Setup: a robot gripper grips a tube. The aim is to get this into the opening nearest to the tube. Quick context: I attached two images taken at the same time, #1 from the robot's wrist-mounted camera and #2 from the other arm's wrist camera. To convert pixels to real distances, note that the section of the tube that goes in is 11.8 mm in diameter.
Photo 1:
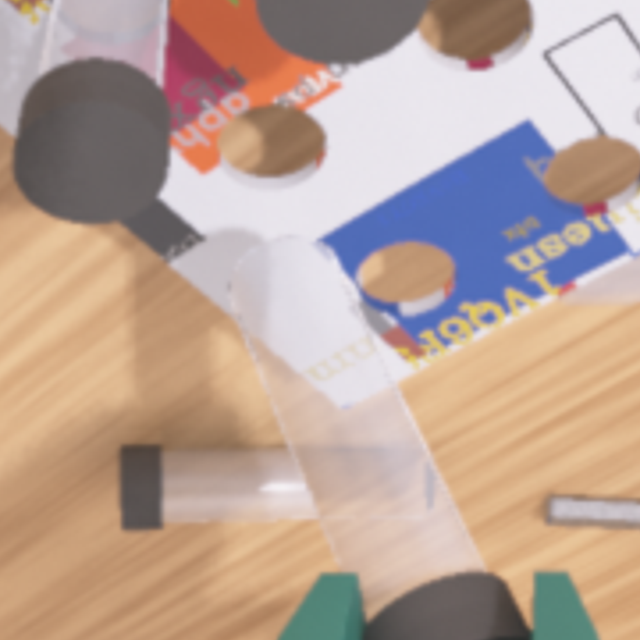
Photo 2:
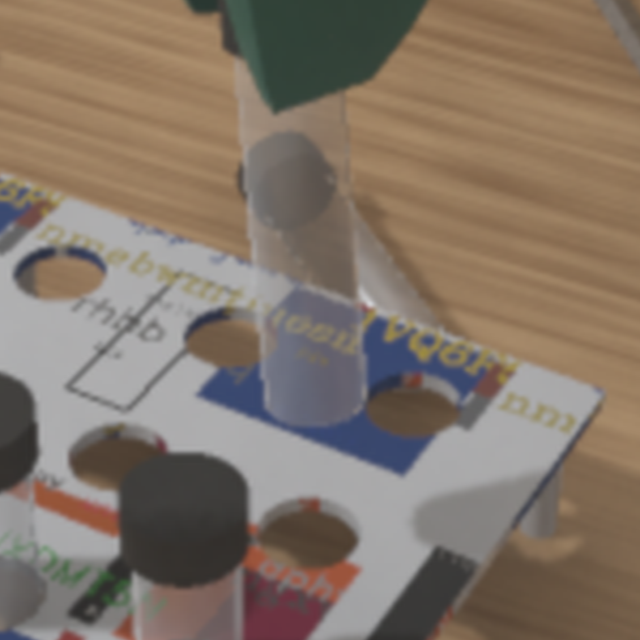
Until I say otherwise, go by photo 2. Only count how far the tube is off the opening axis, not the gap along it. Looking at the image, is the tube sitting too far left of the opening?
No
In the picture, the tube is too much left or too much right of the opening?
Too much right
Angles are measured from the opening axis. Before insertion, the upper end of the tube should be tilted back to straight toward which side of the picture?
Right
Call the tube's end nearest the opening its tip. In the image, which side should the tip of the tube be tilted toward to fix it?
Left
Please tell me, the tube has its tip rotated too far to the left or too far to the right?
Too far to the right.
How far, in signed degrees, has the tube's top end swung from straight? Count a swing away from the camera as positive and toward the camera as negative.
+14°
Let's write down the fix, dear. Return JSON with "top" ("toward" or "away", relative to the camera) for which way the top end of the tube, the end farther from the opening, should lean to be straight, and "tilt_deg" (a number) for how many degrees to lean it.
{"top": "toward", "tilt_deg": 14}
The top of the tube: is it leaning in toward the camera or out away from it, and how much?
Out away from the camera, 14 degrees
